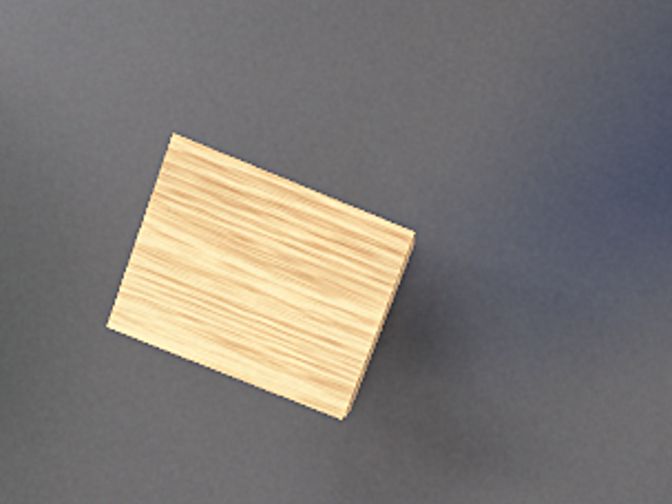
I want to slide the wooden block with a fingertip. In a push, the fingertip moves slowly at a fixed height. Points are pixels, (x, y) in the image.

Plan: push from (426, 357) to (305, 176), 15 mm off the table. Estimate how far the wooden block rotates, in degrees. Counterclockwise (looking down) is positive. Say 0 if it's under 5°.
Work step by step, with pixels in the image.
In the image, it goes mostly up.
The center of mass is at (268, 282).
The push's line passes right of the center of mass.
Pushing up, right of the center of mass, turns it counterclockwise.
Answer: 42
